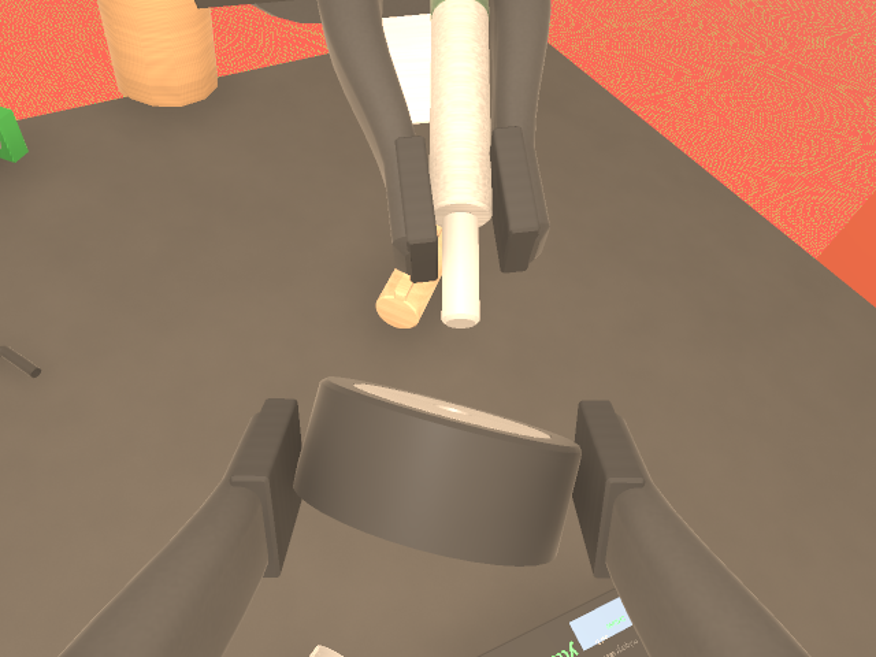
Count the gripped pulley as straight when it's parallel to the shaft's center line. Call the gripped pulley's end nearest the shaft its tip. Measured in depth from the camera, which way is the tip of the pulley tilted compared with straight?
Toward the camera

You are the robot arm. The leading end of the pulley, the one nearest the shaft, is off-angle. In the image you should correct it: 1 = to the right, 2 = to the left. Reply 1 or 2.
2

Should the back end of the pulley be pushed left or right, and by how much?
Right, 15°

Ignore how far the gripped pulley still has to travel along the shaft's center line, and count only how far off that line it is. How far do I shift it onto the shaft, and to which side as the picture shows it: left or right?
1 mm to the right

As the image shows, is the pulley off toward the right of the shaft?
No

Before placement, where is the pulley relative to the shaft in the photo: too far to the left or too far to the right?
It's too far to the left.
